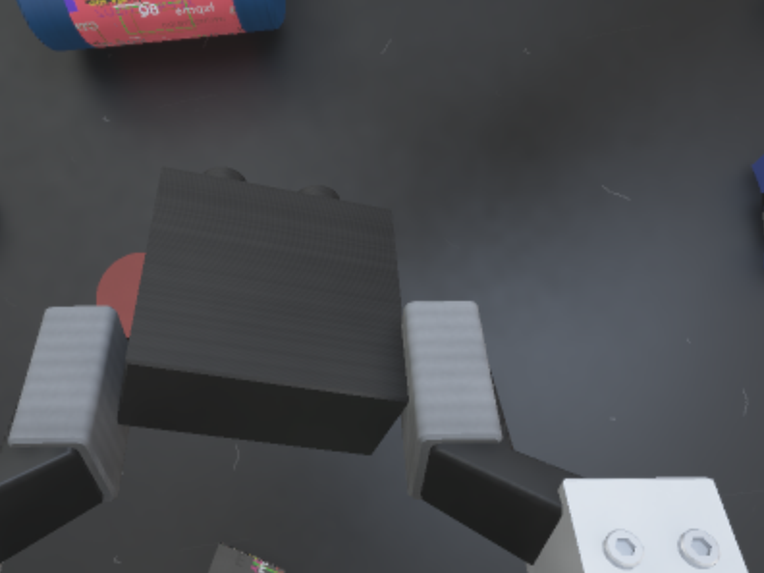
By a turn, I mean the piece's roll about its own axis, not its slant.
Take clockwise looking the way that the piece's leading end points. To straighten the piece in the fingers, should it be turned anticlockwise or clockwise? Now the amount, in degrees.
16.1° anticlockwise

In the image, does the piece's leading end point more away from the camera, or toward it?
Away

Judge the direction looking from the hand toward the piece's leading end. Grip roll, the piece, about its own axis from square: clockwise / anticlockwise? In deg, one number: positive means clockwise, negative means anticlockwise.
16.1
